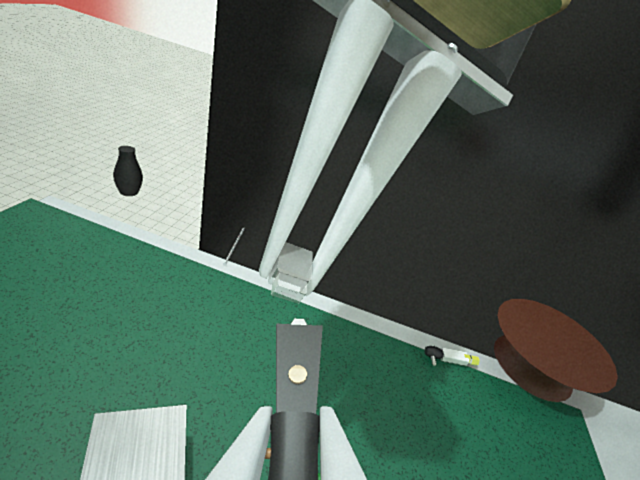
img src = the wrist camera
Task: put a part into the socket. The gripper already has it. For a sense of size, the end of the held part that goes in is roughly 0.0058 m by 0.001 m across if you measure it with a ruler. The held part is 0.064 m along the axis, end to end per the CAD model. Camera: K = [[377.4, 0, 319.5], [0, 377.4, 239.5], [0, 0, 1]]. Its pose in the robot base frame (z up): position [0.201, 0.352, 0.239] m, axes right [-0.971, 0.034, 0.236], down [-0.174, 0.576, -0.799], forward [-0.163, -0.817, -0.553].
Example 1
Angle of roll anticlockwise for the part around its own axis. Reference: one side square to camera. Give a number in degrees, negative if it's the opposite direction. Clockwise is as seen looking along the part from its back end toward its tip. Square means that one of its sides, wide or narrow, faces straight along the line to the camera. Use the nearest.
-2
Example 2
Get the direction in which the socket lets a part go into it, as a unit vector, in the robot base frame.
[0.00, -0.99, 0.12]
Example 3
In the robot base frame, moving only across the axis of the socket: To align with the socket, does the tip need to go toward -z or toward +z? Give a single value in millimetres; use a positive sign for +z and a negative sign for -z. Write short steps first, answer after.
Move to the right ≈ -4.2 mm, along [-0.99, 0.02, 0.16]
Move further from the camera ≈ 11.5 mm, along [-0.16, -0.12, -0.98]
z: -4.2 × 0.16 + 11.5 × -0.98 = -11.9 mm
Answer: -11.9
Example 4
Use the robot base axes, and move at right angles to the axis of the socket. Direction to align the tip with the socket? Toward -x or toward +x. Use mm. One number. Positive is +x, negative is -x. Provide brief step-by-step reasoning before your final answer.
Move to the right ≈ -4.2 mm, along [-0.99, 0.02, 0.16]
Move further from the camera ≈ 11.5 mm, along [-0.16, -0.12, -0.98]
x: -4.2 × -0.99 + 11.5 × -0.16 = 2.3 mm
Answer: +2.3
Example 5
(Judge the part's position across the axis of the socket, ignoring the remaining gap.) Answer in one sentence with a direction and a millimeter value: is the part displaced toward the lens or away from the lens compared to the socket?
It is displaced 11.5 mm toward the lens.
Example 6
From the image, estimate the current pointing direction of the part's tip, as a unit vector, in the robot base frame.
[0.01, -0.99, 0.14]
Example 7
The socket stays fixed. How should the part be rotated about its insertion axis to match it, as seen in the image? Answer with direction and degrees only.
clockwise 22 degrees
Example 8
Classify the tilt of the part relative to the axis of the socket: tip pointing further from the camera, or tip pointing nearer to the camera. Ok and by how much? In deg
1° nearer
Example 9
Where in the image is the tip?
(299, 319)
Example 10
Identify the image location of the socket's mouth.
(288, 294)
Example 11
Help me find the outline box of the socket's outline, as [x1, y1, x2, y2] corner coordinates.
[281, 291, 296, 297]
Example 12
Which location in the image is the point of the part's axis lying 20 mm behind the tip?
(297, 376)
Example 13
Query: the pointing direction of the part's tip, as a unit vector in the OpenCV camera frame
[-0.01, -0.68, 0.73]
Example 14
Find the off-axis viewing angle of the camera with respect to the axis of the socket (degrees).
50
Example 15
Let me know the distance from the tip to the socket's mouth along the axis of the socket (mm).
19.9
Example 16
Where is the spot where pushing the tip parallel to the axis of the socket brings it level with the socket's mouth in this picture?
(300, 275)
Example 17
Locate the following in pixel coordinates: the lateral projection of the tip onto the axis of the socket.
(285, 338)
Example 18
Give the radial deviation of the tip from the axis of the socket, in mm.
12.2
